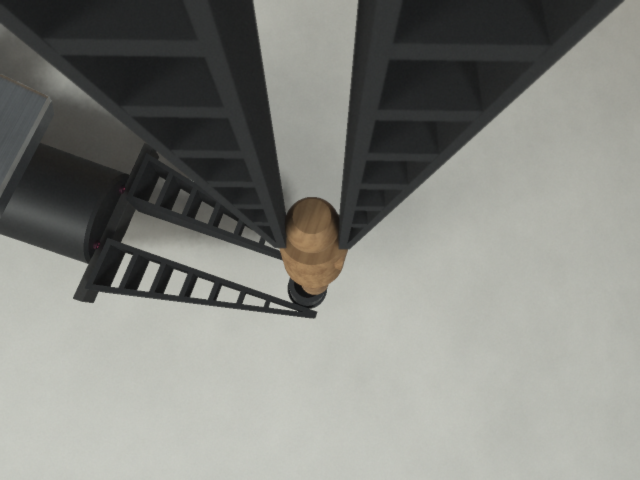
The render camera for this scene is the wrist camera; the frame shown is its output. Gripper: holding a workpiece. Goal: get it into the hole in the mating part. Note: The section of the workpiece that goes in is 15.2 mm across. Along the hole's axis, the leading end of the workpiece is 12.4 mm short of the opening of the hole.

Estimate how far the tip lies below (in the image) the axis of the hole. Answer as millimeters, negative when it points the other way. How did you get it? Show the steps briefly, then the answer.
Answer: Tip at [315, 281], hole at [307, 283]
Gap along the axis ≈ 12.4 mm
Pushed straight in, it lands at [314, 283]
Its miss has a component of 0.3 px toward the bottom of the picture
Scale that way ≈ 1.78 px/mm
Offset = 0.3 / 1.78 = 0.2 mm
Answer: +0.2

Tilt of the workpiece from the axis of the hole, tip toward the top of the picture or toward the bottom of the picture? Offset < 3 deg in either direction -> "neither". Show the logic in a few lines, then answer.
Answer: Tip at [315, 281]
50 mm back along its center line: [313, 251]
If it were straight, that would be at [318, 265]
The difference has a component of 13.8 px toward the top of the picture
At about 2.34 px/mm, that's 13.8 / 2.34 = 5.9 mm
Its back end leans asin(5.9 / 50) = 7° that way, so its tip points toward the bottom of the picture
Answer: down

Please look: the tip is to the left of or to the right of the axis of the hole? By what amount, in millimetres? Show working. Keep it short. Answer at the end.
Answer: Tip at [315, 281], hole at [307, 283]
Gap along the axis ≈ 12.4 mm
Pushed straight in, it lands at [314, 283]
Its miss has a component of 6.4 px to the right
Scale that way ≈ 1.79 px/mm
Offset = 6.4 / 1.79 = 3.6 mm
Answer: right, 3.6 mm

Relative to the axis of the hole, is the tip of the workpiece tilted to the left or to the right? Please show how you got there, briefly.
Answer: Tip at [315, 281]
50 mm back along its center line: [313, 251]
If it were straight, that would be at [318, 265]
The difference has a component of 5.0 px to the left
At about 2.37 px/mm, that's 5.0 / 2.37 = 2.1 mm
Its back end leans asin(2.1 / 50) = 2° that way, so its tip points to the right
Answer: right

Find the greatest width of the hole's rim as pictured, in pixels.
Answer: 28 px

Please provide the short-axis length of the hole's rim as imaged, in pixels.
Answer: 27 px

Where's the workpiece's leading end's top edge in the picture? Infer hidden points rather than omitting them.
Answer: [315, 267]

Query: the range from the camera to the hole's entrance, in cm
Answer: 24.4 cm

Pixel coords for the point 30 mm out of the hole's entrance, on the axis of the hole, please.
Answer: [308, 275]
